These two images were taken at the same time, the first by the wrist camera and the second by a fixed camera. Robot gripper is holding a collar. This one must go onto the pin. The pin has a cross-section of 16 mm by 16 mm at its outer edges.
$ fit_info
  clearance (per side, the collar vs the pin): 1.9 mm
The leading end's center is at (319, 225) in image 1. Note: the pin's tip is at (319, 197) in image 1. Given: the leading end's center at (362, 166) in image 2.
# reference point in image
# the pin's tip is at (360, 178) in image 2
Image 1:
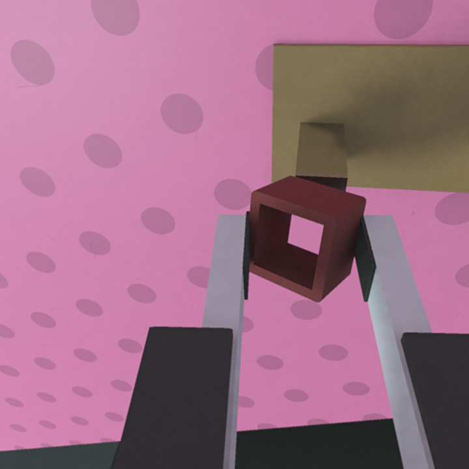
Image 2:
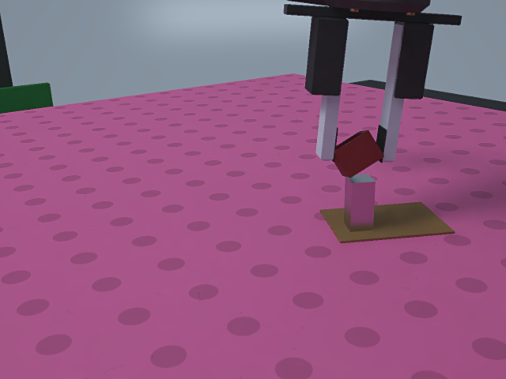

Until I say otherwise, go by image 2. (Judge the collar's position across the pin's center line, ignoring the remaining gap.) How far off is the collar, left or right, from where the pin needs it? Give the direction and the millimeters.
1.5 mm right

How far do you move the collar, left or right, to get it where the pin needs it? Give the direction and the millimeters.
1.5 mm left

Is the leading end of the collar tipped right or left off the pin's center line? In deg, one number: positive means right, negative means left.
32

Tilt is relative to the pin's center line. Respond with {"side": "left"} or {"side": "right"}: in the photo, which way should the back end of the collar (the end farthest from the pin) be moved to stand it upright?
{"side": "right"}

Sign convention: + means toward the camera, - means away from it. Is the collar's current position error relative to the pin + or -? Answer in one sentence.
The error is +.

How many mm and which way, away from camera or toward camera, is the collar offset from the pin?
3.3 mm toward the camera.

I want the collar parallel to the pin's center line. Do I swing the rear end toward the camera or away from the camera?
Toward

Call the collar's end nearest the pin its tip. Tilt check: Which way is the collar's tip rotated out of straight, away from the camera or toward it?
The tip is rotated 7° toward the camera.
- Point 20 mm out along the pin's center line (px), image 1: (318, 238)
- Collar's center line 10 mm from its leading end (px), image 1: (303, 235)
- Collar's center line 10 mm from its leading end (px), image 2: (355, 153)
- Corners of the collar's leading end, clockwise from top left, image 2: (342, 176), (374, 155), (385, 156), (350, 178)
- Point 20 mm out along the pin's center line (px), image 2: (361, 149)
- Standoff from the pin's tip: 9.5 mm
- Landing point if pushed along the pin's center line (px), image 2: (362, 180)
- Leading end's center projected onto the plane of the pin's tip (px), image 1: (319, 206)

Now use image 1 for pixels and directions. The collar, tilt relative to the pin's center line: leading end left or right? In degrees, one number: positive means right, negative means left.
27
